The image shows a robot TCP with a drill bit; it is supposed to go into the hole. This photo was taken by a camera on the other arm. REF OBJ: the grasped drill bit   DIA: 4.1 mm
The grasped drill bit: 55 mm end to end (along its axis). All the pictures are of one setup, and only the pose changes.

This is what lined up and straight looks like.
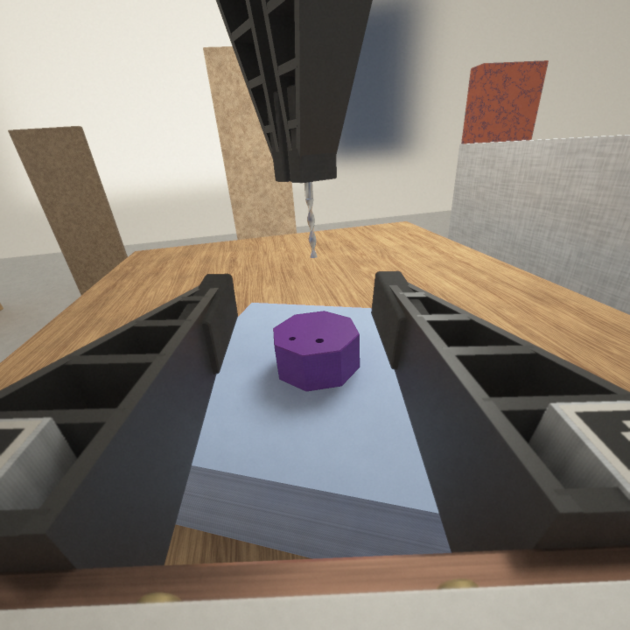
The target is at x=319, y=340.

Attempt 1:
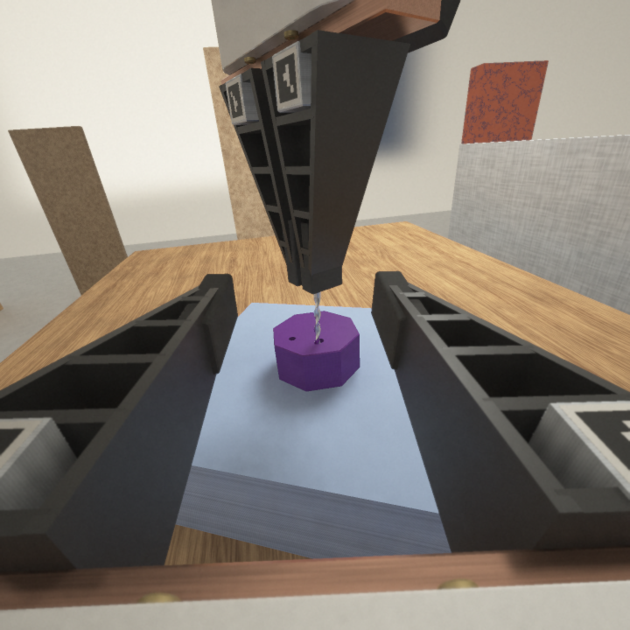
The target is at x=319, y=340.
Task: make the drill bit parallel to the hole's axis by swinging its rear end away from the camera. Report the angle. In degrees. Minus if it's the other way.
-2

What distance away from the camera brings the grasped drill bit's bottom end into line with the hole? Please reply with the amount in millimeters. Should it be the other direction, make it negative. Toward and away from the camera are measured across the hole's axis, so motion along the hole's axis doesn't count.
3.4
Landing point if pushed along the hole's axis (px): x=317, y=343

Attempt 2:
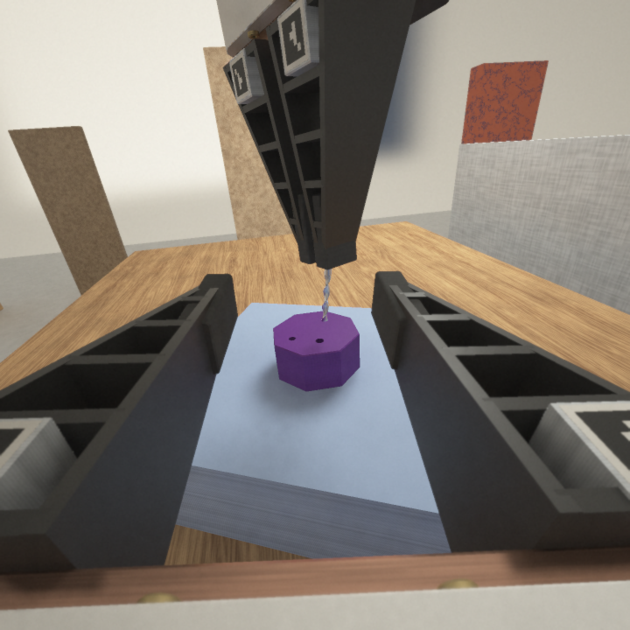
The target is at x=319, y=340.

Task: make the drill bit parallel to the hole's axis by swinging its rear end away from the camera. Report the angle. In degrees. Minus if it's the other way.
3

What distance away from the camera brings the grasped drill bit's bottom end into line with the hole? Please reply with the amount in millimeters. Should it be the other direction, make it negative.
-3.6
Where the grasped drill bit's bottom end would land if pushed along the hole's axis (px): x=325, y=337

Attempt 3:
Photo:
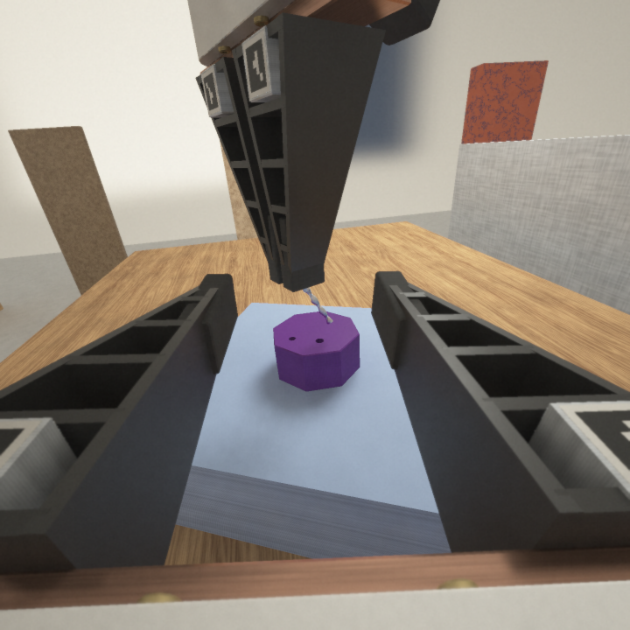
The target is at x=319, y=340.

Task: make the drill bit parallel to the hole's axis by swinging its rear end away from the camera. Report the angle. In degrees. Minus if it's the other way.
18

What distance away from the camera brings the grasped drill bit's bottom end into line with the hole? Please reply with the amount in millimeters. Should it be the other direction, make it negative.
-5.4
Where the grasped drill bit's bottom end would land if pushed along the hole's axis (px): x=330, y=335

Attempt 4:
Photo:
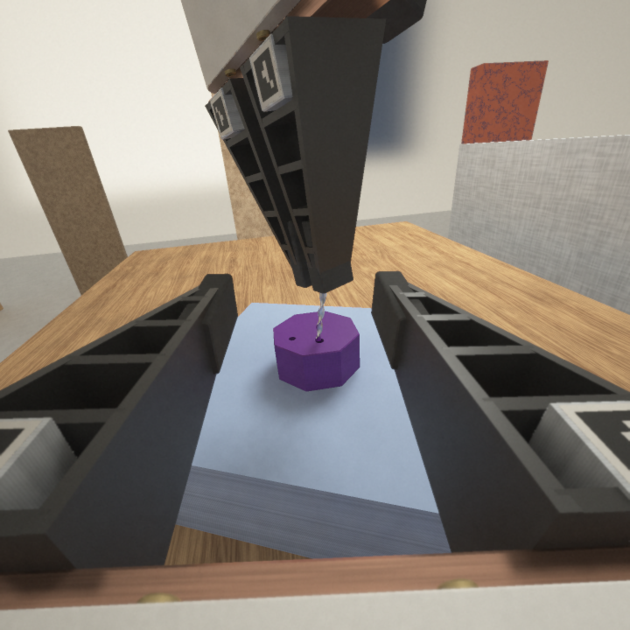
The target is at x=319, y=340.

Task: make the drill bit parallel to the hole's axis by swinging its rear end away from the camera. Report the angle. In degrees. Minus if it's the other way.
3

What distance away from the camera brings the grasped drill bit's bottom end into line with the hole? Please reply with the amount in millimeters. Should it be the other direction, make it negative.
1.9
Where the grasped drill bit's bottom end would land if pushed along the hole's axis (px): x=318, y=342
